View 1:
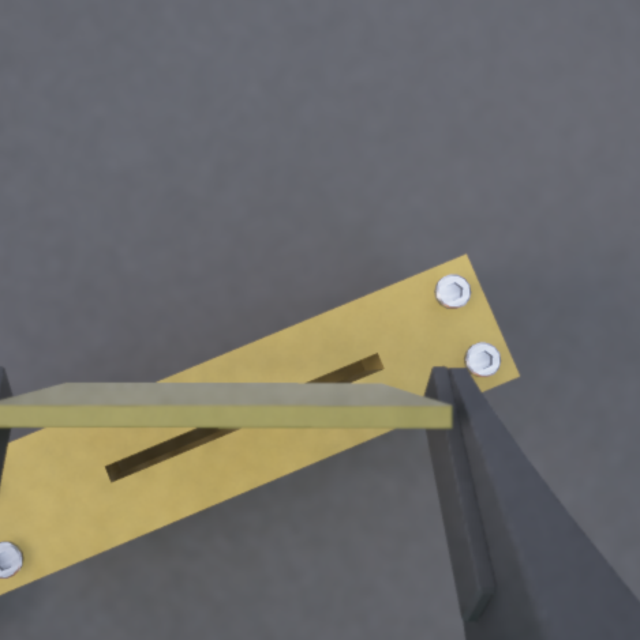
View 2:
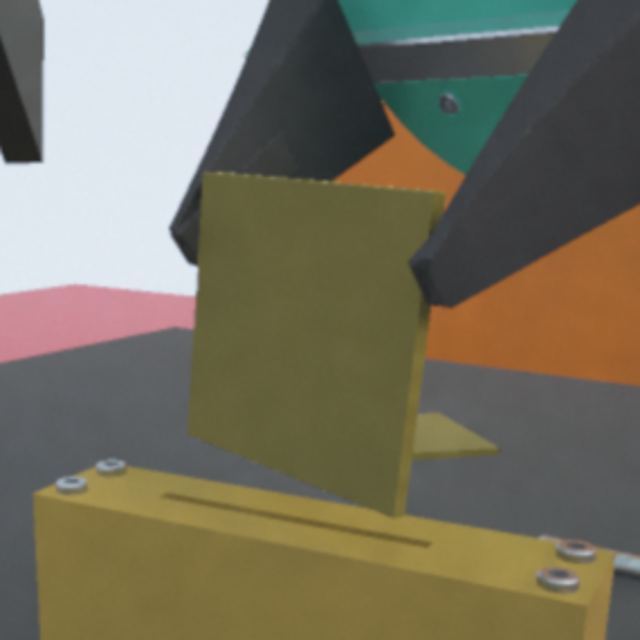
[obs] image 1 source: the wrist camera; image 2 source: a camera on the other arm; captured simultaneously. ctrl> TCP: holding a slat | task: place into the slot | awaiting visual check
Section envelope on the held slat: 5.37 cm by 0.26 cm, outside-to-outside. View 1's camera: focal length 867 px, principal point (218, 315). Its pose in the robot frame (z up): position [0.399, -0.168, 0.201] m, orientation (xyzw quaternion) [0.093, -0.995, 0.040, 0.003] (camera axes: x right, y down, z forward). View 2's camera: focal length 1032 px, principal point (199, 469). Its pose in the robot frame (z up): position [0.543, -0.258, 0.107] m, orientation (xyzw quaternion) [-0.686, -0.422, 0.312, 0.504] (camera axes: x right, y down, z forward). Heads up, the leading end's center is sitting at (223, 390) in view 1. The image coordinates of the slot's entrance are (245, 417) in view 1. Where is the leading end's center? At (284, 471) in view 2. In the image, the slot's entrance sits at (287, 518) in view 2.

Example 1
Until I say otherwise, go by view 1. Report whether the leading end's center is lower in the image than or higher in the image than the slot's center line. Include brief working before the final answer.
Leading end at (223, 390), slot at (245, 417)
Gap along the axis ≈ 11.1 mm
Pushed straight in, it lands at (221, 389)
Its miss has a component of 27.4 px up in the image
Scale that way ≈ 5.46 px/mm
Offset = 27.4 / 5.46 = 5.0 mm
Answer: Higher
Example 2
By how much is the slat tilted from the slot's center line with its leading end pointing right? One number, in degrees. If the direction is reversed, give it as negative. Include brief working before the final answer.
Leading end at (223, 390)
30 mm back along its center line: (219, 403)
If it were straight, that would be at (227, 391)
The difference has a component of 7.8 px left
At about 7.32 px/mm, that's 7.8 / 7.32 = 1.1 mm
Its rear end leans asin(1.1 / 30) = 2° that way, so its leading end points right
Answer: +2
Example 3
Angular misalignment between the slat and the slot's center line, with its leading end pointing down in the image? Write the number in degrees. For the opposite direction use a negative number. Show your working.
Leading end at (223, 390)
30 mm back along its center line: (219, 403)
If it were straight, that would be at (227, 391)
The difference has a component of 11.8 px down in the image
At about 7.34 px/mm, that's 11.8 / 7.34 = 1.6 mm
Its rear end leans asin(1.6 / 30) = 3° that way, so its leading end points up in the image
Answer: -3
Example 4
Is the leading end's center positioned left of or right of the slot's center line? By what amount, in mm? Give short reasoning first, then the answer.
Leading end at (223, 390), slot at (245, 417)
Gap along the axis ≈ 11.1 mm
Pushed straight in, it lands at (221, 389)
Its miss has a component of 23.5 px left
Scale that way ≈ 5.44 px/mm
Offset = 23.5 / 5.44 = 4.3 mm
Answer: Left, 4.3 mm
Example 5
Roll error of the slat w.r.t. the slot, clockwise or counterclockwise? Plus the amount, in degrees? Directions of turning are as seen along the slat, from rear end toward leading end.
Clockwise, 22°
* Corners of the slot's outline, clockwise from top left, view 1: (104, 466), (377, 352), (384, 368), (111, 483)
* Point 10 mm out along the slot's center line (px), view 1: (248, 419)
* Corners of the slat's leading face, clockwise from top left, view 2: (187, 435), (197, 433), (404, 516), (393, 519)
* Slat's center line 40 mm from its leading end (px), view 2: (305, 239)
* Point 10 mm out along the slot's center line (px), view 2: (288, 466)
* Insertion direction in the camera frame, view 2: [0.00, 0.95, 0.30]
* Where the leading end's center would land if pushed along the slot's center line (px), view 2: (282, 530)
